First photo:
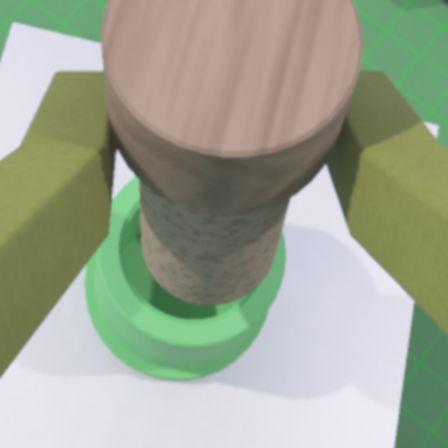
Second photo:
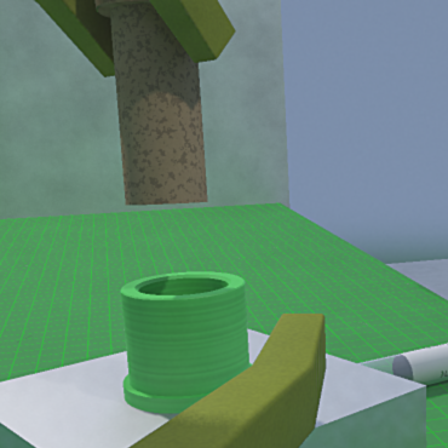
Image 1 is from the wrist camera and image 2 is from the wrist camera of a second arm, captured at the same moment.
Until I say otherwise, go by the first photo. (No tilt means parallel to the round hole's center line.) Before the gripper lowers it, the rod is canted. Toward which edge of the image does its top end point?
Left
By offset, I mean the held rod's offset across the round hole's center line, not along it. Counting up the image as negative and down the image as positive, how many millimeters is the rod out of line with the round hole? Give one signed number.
+4.4 mm
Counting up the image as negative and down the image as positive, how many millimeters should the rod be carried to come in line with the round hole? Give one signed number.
-4.4 mm
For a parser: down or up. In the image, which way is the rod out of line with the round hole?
down
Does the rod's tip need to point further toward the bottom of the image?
No
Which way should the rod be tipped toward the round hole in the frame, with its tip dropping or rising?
rising
